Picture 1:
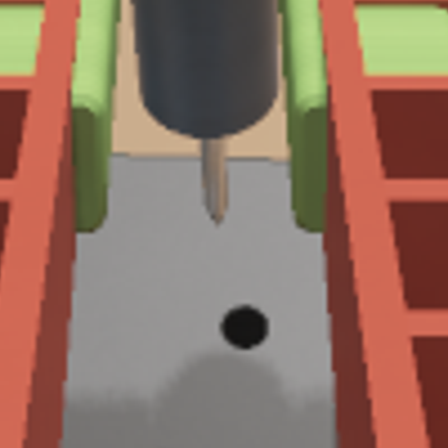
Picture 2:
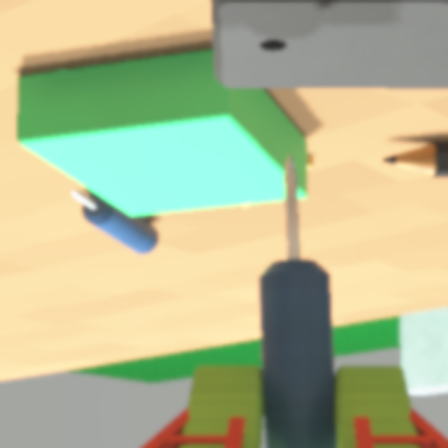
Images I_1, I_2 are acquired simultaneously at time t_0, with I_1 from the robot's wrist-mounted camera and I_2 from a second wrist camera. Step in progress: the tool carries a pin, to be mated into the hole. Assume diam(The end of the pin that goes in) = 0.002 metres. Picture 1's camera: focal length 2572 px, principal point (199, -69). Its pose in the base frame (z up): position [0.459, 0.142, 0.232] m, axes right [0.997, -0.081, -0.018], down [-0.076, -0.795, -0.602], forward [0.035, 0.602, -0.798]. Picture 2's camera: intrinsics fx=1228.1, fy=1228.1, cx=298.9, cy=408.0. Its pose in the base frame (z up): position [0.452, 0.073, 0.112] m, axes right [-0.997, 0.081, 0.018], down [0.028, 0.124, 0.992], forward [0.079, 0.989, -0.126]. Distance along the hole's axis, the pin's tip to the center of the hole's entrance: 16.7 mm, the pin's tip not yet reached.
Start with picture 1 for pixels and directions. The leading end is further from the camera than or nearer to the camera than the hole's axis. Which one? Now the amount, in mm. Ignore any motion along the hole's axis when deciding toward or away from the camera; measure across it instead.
0.3 mm further

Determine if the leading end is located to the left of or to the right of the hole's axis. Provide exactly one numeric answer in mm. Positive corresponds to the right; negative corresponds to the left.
-2.1

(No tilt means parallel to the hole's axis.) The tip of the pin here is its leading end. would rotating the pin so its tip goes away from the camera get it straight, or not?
yes

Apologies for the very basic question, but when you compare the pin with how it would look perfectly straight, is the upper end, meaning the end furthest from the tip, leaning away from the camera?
Yes
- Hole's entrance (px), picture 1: (244, 327)
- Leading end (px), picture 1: (217, 225)
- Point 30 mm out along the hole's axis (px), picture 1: (243, 138)
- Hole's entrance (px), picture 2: (273, 45)
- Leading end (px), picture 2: (289, 154)
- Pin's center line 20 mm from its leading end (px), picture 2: (295, 289)
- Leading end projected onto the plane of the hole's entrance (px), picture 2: (287, 46)
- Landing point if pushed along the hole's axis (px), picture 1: (220, 325)

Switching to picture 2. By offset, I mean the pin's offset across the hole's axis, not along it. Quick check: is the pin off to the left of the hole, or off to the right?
It's off to the right.

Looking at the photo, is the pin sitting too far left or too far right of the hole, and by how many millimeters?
Too far right, 2.1 mm
